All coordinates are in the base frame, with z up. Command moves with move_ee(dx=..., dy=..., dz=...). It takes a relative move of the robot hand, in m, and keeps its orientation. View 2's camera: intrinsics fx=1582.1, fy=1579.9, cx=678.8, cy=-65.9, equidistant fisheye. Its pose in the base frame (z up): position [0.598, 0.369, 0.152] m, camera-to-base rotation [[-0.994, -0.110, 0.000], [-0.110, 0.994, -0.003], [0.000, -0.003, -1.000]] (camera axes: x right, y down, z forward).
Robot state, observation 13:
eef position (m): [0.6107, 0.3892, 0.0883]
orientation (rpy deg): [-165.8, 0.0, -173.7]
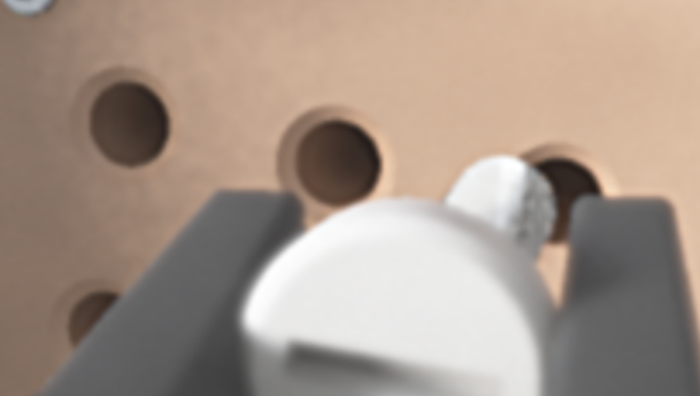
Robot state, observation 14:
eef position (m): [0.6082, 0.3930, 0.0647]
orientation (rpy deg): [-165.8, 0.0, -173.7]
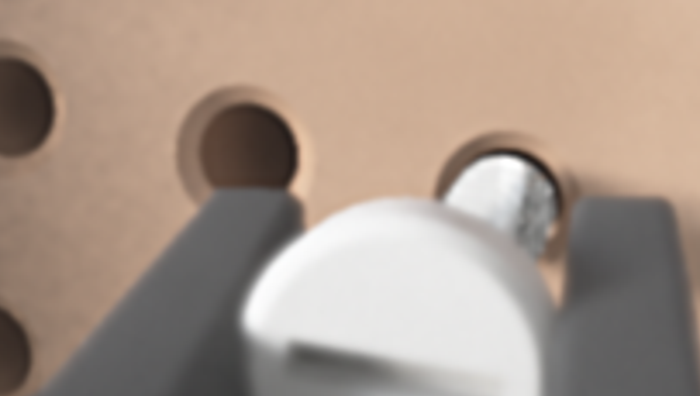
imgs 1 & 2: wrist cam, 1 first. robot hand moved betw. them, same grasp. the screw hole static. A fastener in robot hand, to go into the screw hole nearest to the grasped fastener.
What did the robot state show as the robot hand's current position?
[0.6082, 0.3930, 0.0647]
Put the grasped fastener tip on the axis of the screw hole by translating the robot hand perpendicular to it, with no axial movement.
move_ee(dx=0.0000, dy=0.0000, dz=0.0000)
